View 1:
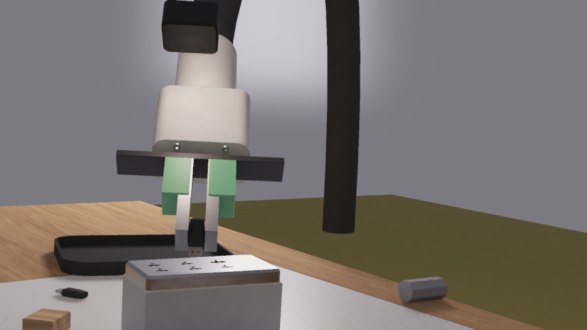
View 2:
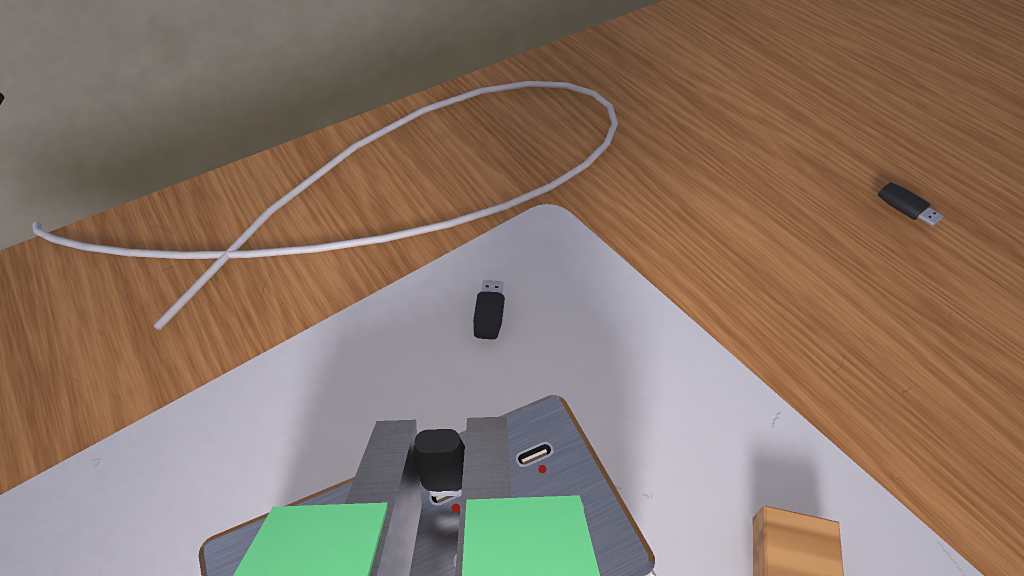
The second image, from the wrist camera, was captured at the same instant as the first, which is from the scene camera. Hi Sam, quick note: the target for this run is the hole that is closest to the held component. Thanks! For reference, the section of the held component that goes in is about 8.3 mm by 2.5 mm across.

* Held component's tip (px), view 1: (195, 256)
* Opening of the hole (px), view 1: (195, 268)
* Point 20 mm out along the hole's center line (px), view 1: (196, 238)
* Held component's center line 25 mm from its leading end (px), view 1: (197, 219)
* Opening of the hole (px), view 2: (449, 491)
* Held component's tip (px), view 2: (448, 491)
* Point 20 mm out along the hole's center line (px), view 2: (442, 457)
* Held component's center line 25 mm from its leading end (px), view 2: (437, 441)
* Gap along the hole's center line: 8 mm
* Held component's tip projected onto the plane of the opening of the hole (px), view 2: (450, 502)
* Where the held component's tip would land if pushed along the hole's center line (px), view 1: (194, 267)

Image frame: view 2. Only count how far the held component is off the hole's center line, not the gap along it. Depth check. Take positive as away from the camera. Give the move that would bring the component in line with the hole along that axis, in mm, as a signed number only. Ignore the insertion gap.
+3

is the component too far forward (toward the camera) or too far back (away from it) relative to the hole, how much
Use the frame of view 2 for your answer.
too far forward, 3 mm

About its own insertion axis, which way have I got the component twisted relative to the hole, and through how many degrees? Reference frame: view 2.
Clockwise, through 22 degrees.

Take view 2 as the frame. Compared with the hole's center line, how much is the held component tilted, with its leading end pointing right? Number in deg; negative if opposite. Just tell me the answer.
0

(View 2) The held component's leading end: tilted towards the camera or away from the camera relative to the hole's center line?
Towards

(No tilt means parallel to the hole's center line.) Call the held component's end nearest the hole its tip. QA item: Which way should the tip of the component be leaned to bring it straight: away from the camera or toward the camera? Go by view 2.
The tip should be leaned 2° away from the camera.
